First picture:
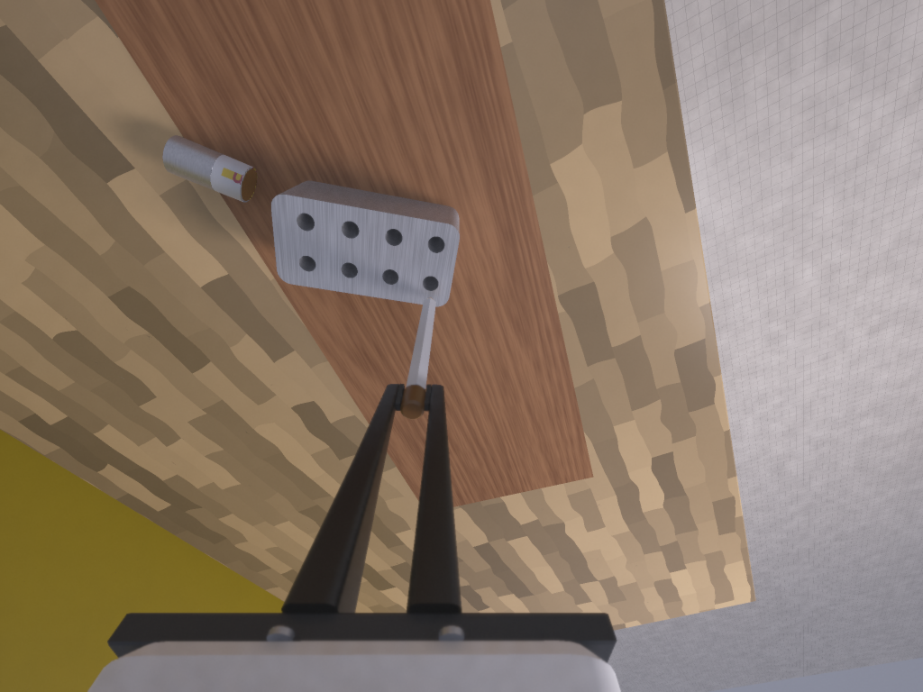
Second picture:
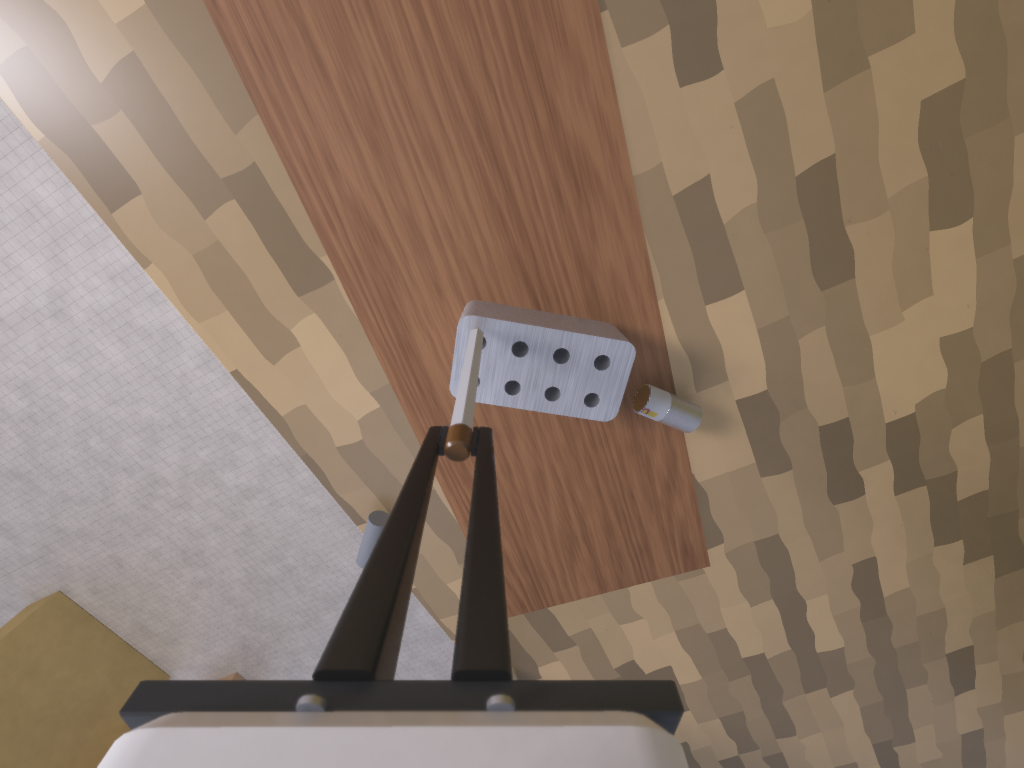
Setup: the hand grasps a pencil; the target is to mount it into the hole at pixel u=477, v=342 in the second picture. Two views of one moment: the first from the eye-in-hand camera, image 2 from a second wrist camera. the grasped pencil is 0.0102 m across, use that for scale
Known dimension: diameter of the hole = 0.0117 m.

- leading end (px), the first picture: x=430, y=297

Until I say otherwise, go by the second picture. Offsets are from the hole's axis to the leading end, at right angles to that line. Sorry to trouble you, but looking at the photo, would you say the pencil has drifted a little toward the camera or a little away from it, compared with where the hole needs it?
toward

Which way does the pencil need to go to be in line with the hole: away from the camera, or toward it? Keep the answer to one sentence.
It needs to go away from the camera.
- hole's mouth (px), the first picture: x=430, y=283
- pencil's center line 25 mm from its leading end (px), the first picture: x=428, y=310
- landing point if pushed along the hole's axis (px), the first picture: x=430, y=296
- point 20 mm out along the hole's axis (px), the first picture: x=428, y=295
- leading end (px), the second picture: x=477, y=328
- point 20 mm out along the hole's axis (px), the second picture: x=476, y=351
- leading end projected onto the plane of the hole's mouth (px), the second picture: x=477, y=327
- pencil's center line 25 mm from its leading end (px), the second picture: x=475, y=342

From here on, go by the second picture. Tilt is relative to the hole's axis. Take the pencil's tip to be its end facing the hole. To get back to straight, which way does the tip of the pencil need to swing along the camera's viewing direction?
Away from the camera

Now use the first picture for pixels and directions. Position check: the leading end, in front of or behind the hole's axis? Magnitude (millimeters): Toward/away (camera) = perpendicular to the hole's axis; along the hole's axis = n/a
10.5 mm behind

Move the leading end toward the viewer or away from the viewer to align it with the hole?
toward
